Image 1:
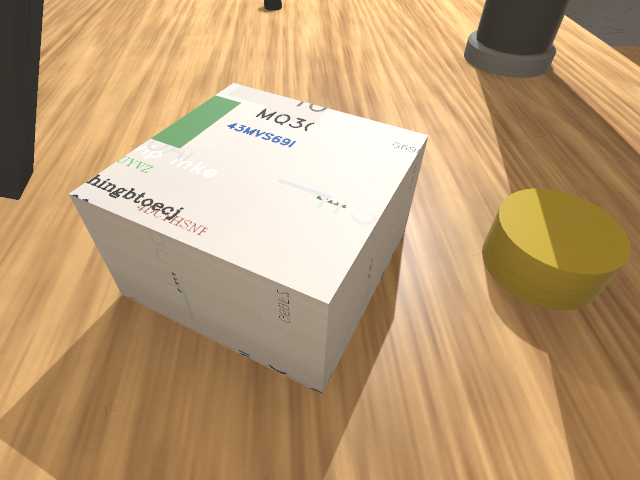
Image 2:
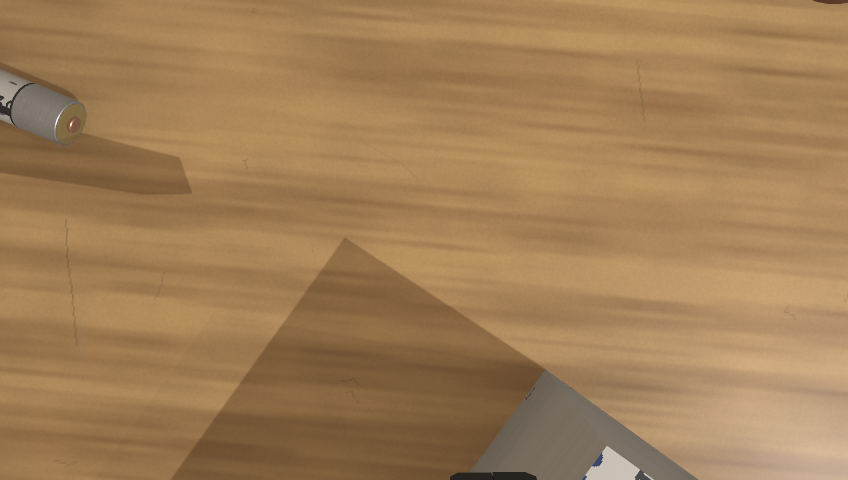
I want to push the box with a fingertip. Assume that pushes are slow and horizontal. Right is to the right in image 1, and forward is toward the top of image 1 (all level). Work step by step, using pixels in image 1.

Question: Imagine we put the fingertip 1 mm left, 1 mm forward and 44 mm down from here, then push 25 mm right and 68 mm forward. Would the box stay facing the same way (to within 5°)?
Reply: Center of mass: (271, 216)
Path: (66, 271) to (171, 170)
Looking along the push, its line passes 55 mm left of the center of mass.
Pushing on the left turns it clockwise.
Answer: No
